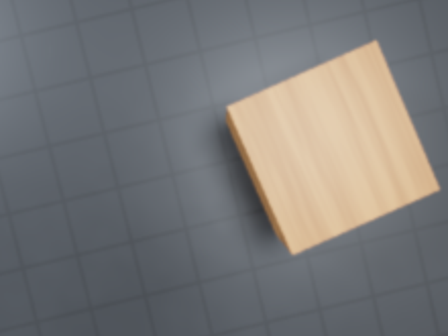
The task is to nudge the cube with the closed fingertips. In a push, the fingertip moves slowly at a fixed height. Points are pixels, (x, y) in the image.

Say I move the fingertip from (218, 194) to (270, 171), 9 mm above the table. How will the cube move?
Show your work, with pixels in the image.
In the image, it goes mostly right.
The center of mass is at (320, 150). Projected to the push's height, it's at (312, 152).
The push's line passes through the center of mass.
Pushing right, through the center of mass, slides it with almost no turn.
Answer: It slides along with almost no turn.
